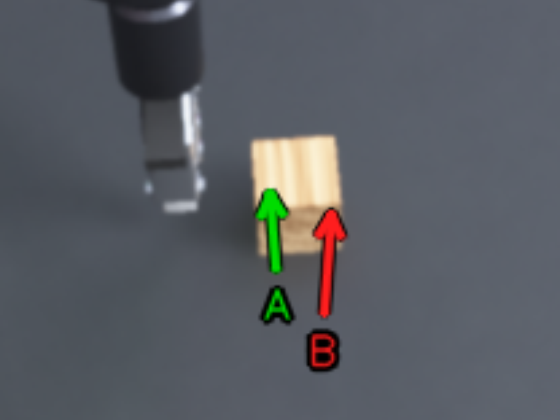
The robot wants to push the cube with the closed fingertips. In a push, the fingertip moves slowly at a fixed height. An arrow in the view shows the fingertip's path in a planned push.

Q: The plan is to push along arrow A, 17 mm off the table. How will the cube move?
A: It slides, and turns clockwise by about 30° (seen from above).
